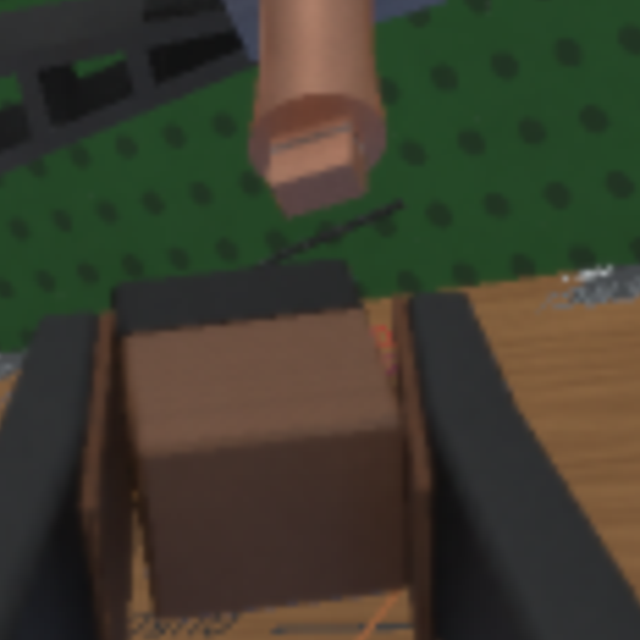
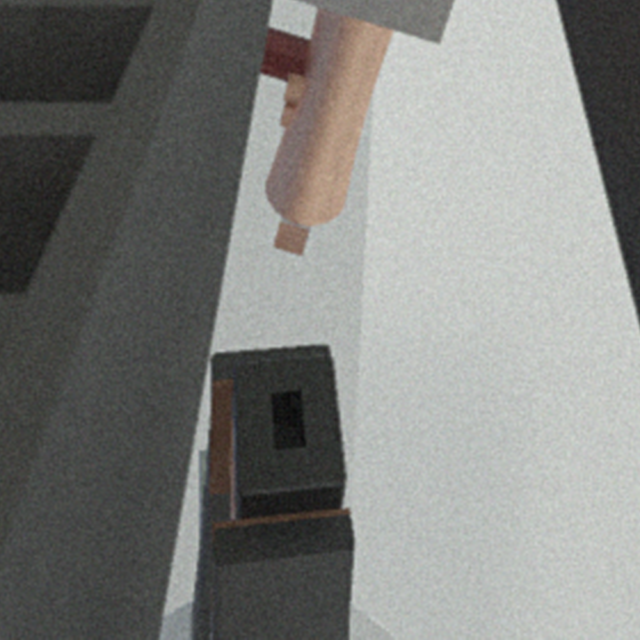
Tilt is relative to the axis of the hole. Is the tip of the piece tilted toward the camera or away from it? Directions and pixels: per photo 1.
away
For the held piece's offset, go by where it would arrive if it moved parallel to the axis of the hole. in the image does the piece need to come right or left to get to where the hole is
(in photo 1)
left
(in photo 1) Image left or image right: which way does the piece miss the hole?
Image right
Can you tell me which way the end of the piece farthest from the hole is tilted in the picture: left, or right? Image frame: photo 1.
Right
